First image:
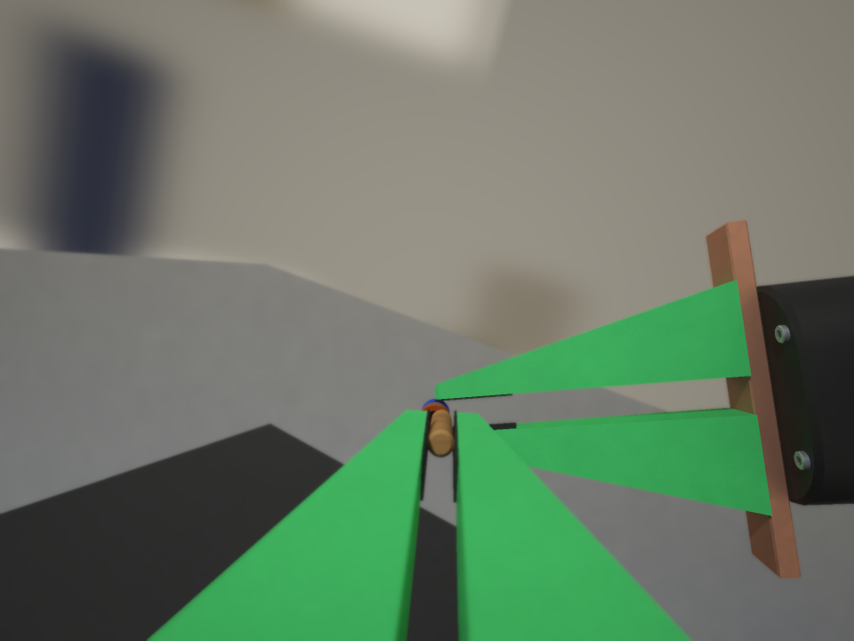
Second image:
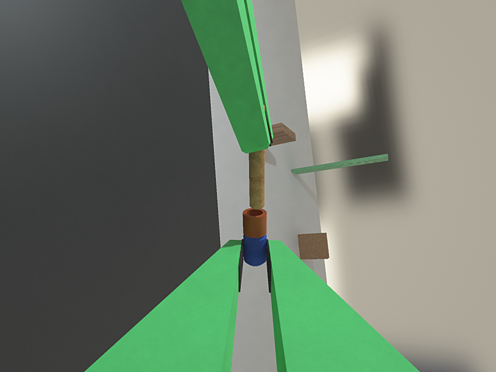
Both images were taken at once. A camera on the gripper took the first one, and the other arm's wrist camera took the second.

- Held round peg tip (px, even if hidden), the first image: (441, 419)
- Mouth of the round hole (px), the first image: (434, 421)
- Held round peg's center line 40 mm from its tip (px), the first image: (440, 443)
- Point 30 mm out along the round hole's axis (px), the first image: (431, 439)
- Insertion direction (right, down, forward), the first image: [0.04, 0.07, 1.00]
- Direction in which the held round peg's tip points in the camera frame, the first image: [0.04, 0.07, 1.00]
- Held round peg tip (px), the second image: (257, 207)
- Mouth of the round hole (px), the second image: (254, 212)
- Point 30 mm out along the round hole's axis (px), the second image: (253, 141)
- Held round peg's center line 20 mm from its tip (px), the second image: (256, 159)
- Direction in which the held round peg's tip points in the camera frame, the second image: [0.02, 0.95, 0.32]
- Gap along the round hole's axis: 3.4 mm
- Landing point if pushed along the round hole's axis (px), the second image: (257, 214)
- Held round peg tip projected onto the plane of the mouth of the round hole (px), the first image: (441, 418)
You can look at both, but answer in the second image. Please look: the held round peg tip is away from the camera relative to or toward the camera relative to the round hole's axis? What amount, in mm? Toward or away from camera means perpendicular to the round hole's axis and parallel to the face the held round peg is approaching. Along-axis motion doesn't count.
Toward, 2.4 mm
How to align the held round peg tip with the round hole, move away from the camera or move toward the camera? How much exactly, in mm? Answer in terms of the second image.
Away, 2.4 mm
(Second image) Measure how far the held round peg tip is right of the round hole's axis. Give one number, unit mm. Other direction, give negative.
+1.0
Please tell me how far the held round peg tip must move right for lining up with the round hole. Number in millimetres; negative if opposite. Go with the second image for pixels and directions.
-1.0
